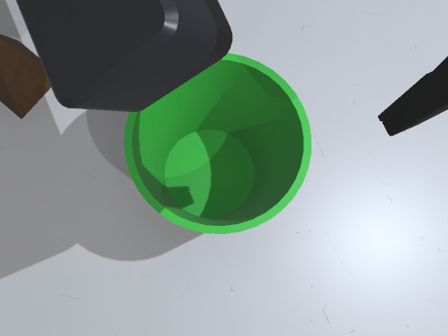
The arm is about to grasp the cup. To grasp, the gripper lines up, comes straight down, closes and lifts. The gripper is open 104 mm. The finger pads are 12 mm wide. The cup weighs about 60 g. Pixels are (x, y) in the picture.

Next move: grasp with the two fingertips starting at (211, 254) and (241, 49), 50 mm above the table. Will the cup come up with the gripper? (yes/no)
yes
